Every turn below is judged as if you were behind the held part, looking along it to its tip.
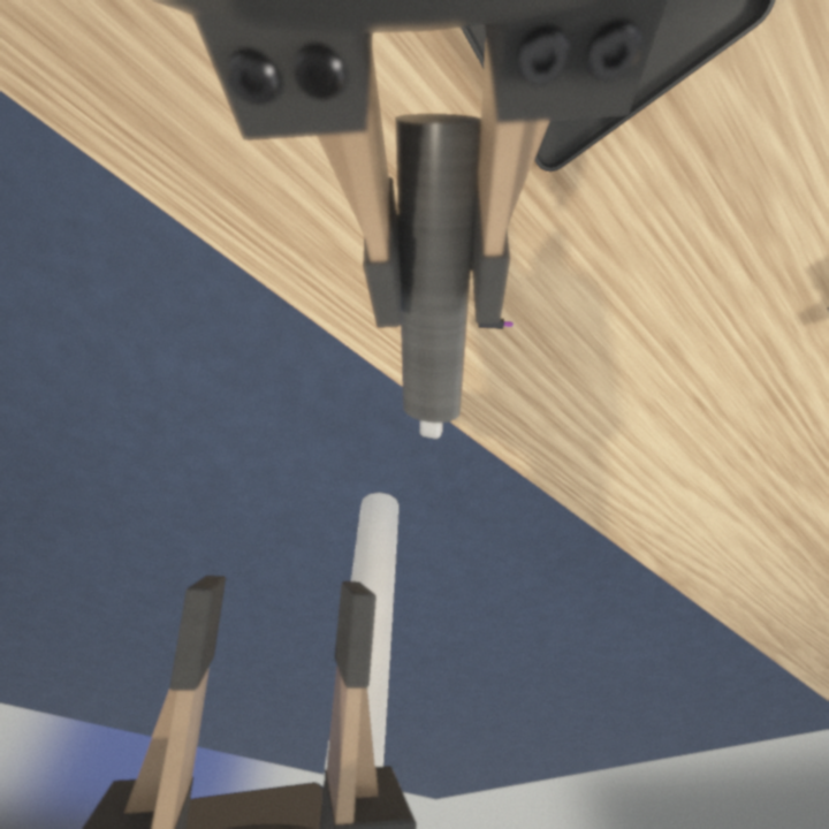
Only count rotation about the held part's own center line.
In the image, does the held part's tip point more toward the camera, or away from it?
away
